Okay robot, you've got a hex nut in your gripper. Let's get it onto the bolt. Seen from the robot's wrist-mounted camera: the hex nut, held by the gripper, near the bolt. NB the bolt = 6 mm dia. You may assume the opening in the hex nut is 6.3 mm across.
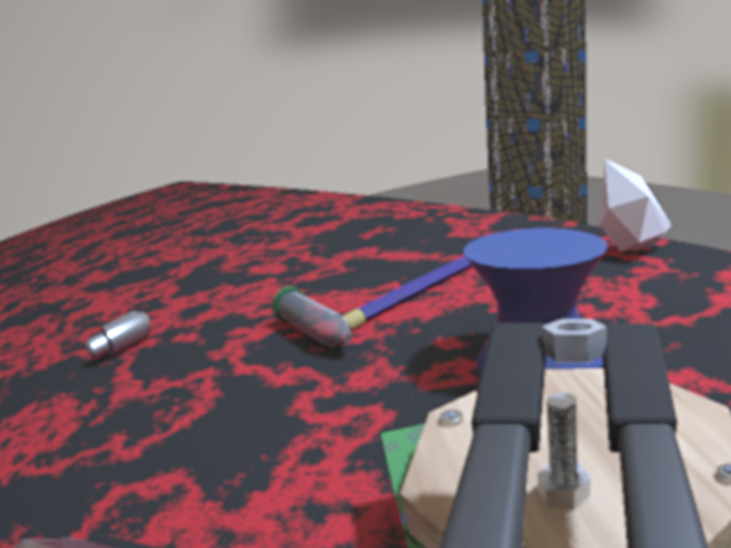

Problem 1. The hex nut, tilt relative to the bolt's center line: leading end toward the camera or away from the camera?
toward

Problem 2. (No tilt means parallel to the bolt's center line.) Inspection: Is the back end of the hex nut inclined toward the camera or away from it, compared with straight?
The back end is inclined 9° away from the camera.

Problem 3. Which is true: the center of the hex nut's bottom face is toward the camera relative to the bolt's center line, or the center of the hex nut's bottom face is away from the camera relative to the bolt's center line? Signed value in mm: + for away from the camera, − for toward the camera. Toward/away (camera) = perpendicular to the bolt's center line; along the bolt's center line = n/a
-2.1
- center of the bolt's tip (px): (561, 399)
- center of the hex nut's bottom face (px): (574, 354)
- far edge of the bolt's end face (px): (561, 391)
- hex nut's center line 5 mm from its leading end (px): (574, 327)
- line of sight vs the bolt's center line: 59 degrees
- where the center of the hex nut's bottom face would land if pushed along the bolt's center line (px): (575, 405)
